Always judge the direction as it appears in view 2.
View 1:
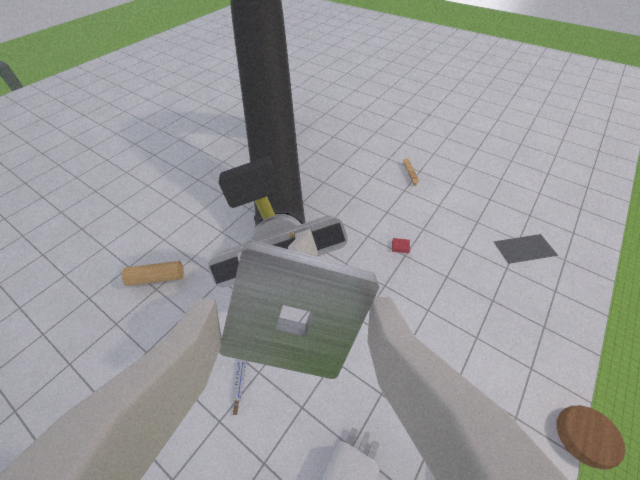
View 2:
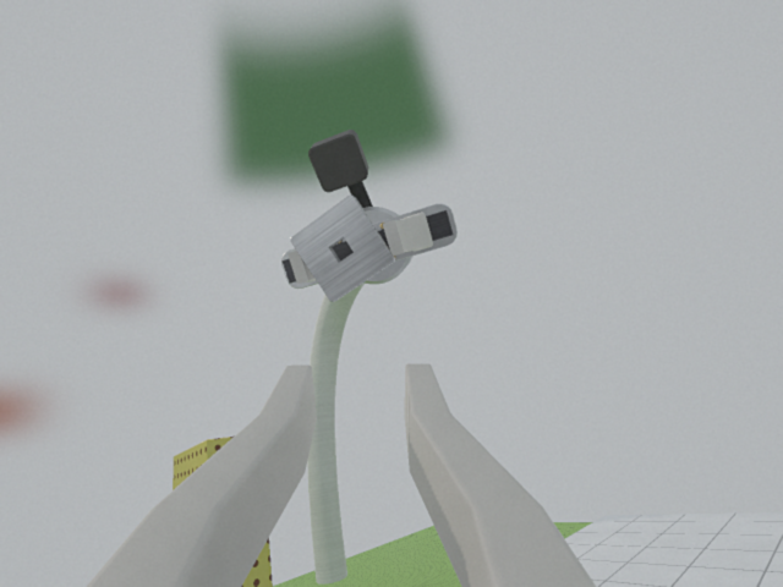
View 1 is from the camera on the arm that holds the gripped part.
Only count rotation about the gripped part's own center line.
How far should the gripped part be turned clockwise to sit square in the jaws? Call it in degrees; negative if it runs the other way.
17
